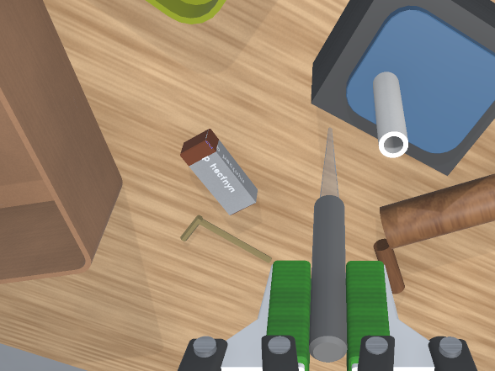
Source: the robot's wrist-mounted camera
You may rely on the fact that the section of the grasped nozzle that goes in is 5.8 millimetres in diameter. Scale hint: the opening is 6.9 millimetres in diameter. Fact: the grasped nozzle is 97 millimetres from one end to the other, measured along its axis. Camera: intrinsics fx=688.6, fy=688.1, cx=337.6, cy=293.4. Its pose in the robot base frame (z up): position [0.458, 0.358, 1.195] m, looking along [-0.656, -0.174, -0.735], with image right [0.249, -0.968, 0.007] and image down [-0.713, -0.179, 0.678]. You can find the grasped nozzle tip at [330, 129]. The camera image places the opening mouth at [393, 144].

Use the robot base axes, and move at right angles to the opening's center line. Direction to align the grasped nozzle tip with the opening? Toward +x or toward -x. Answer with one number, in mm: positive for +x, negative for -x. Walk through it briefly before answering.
Move to the right ≈ 20.9 mm, along [0.33, -0.94, 0.00]
Move further from the camera ≈ 16.6 mm, along [-0.94, -0.33, 0.00]
x: 20.9 × 0.33 + 16.6 × -0.94 = -8.7 mm
Final answer: -8.7
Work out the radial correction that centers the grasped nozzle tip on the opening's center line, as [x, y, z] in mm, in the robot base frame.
[-8.8, -25.2, 0.0]
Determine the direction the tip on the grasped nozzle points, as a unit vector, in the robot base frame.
[0.00, 0.00, -1.00]
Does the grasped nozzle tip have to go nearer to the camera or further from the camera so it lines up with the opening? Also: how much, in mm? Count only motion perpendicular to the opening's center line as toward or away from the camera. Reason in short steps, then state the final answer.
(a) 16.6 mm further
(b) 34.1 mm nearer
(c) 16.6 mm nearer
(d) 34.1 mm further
Tip at [330, 129], opening at [393, 144]
Gap along the axis ≈ 15.3 mm
Pushed straight in, it lands at [330, 106]
Its miss has a component of 43.4 px nearer to the camera
Scale that way ≈ 2.61 px/mm
Offset = 43.4 / 2.61 = 16.6 mm
Final answer: a
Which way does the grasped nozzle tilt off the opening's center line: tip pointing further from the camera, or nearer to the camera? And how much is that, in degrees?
0°
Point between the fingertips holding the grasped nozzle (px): [328, 282]
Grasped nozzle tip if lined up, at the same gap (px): [396, 168]
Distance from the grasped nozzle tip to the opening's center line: 26.7 mm
